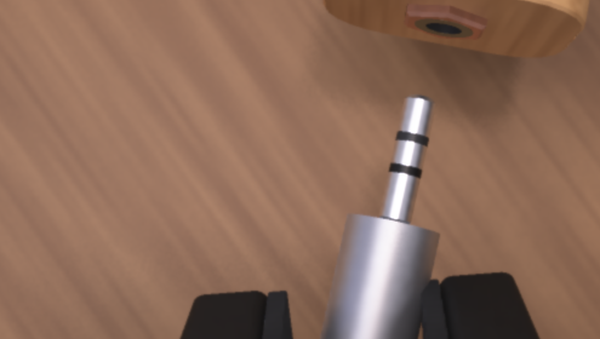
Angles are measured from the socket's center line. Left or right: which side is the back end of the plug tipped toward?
Left
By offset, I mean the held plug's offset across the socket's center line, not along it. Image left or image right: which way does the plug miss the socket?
Image left
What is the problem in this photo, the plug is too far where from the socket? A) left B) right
A
